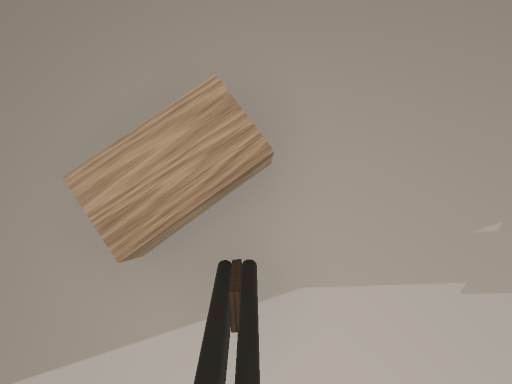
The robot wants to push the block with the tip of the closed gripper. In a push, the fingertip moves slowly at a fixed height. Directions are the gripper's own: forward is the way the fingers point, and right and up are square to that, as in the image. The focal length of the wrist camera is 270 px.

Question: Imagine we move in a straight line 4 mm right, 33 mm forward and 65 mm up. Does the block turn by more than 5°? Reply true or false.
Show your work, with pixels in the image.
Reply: The push goes from [238, 276] to [243, 138].
In the image, it goes mostly up.
The center of mass is at [176, 170].
The push's line passes right of the center of mass.
Pushing up, right of the center of mass, turns it counterclockwise.
Answer: true
